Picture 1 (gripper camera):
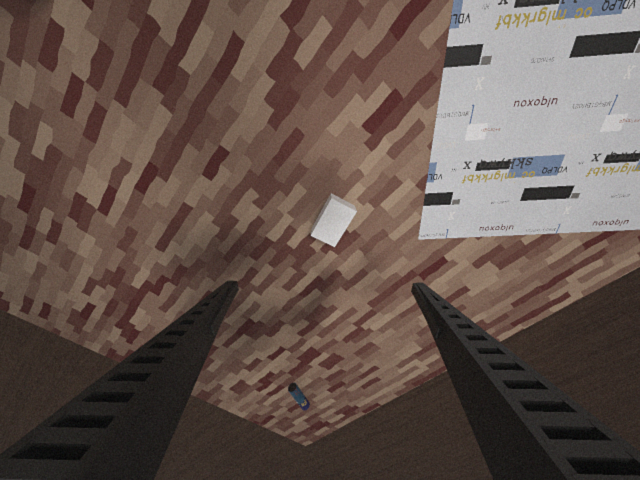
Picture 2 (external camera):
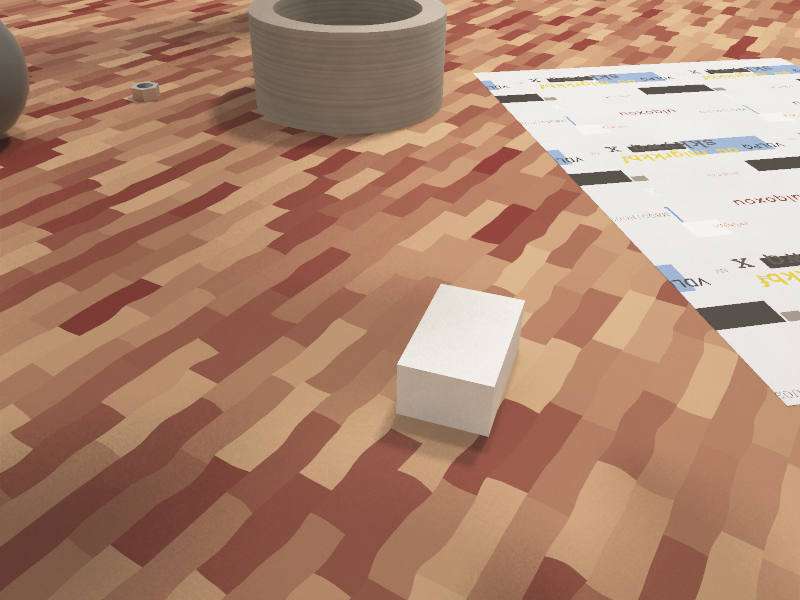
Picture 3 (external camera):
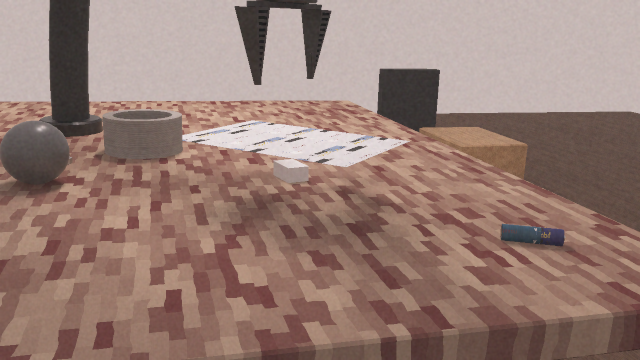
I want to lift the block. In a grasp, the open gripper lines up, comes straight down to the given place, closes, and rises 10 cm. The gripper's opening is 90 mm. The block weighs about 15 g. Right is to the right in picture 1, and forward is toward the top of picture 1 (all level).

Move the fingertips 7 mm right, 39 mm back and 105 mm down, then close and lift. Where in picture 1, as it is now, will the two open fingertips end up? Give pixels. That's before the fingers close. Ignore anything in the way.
(286, 251) and (375, 252)

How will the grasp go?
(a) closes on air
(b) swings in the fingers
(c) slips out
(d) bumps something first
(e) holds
a
